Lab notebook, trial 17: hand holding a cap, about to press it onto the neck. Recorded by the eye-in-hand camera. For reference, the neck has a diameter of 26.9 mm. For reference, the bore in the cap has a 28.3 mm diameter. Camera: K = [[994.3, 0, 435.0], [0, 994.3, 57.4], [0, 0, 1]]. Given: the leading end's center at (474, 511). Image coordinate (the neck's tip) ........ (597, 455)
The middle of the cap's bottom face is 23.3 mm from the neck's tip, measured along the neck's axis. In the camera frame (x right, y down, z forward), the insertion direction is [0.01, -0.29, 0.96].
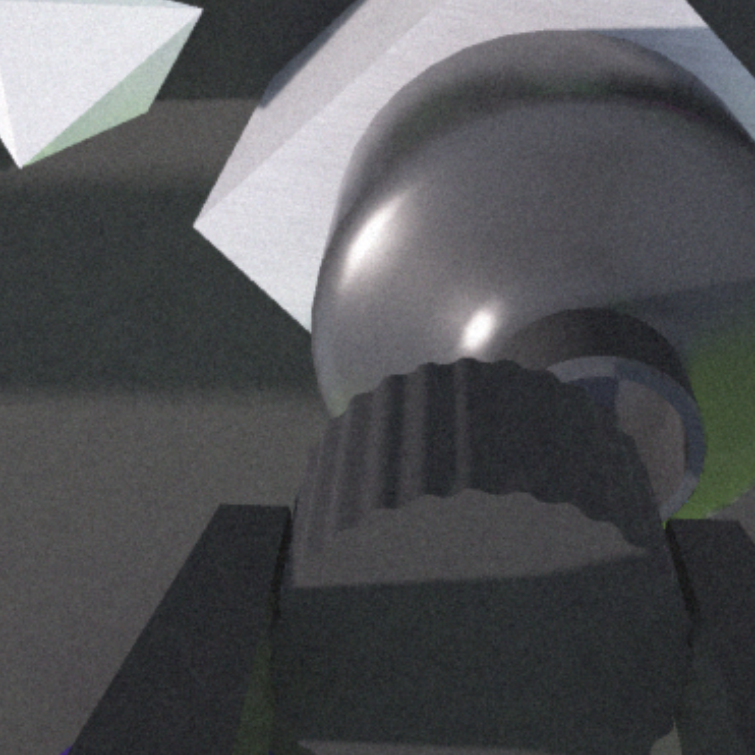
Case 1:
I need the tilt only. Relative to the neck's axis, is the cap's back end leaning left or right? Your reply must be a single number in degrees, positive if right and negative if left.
0

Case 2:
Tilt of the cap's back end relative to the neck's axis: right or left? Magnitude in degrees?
0 degrees

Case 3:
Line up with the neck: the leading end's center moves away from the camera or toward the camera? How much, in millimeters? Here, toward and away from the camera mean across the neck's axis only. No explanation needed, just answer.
Away, 14.5 mm

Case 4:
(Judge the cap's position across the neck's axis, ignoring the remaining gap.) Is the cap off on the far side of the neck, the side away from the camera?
No

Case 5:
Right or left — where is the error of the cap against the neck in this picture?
Left

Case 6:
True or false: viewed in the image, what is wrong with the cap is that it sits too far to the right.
False

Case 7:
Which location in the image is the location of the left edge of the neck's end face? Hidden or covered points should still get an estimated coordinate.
(491, 467)

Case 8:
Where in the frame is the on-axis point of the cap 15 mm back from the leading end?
(479, 648)

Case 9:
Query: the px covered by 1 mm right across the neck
8.4

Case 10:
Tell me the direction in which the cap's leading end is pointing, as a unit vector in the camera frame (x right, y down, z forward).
[0.01, -0.29, 0.96]

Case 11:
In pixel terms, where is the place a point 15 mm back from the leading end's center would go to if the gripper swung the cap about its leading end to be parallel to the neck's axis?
(479, 648)

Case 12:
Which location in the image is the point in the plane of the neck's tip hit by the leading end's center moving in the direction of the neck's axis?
(468, 365)
